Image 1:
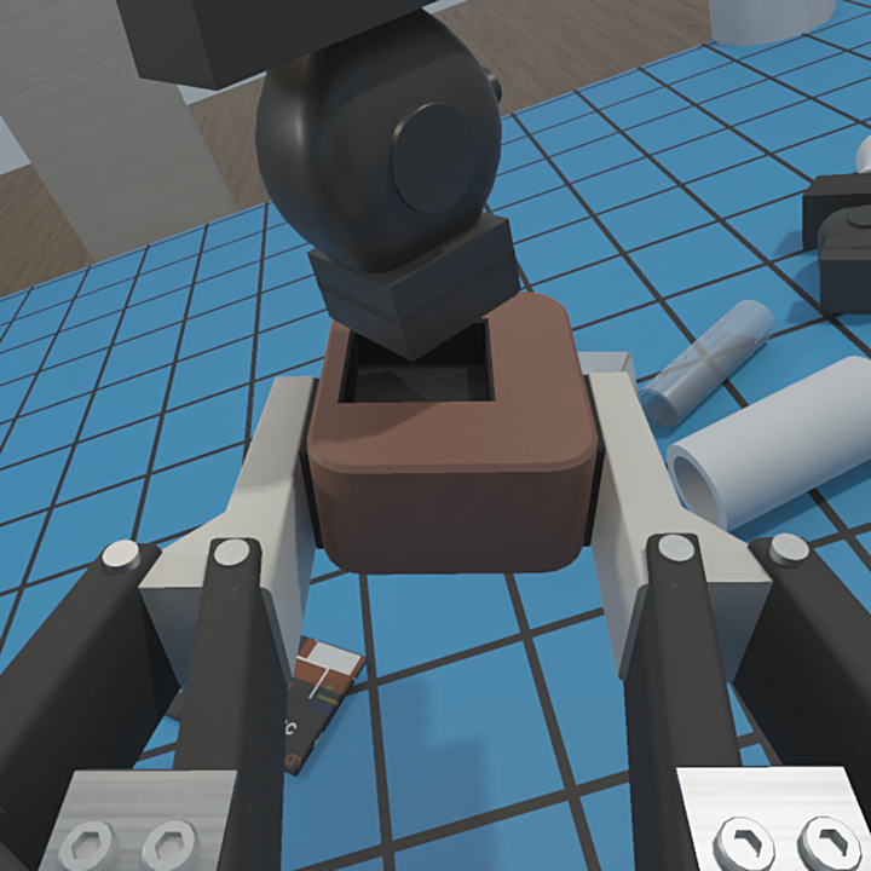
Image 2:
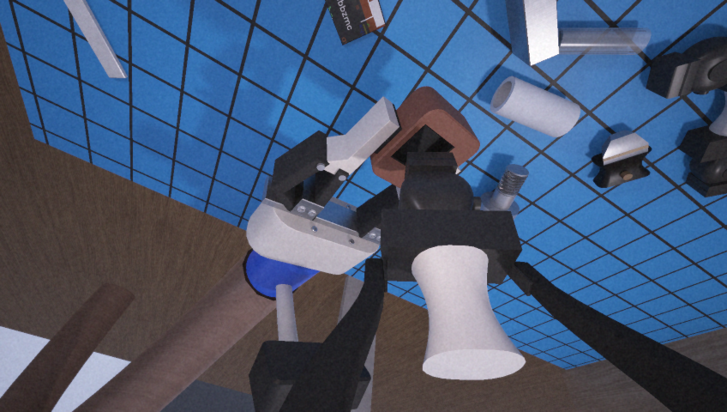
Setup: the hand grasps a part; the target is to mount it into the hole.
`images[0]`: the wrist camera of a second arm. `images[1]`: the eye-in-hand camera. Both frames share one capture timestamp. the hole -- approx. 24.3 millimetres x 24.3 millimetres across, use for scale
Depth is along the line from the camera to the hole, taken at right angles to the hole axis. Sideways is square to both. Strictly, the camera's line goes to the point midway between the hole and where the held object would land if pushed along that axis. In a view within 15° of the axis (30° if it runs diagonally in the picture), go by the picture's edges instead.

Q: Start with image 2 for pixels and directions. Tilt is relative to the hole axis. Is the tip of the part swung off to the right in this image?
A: Yes.

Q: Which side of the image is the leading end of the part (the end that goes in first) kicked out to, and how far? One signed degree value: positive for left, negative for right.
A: -4°

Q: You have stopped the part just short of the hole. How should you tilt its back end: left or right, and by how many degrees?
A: Right, 4°

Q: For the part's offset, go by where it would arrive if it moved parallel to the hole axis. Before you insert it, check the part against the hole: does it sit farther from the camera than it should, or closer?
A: Farther

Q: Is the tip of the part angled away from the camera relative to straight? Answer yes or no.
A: yes

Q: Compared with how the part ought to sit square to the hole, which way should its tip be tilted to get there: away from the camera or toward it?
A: Toward it

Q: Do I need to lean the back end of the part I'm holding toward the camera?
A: No.

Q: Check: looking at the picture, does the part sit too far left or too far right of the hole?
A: Too far left
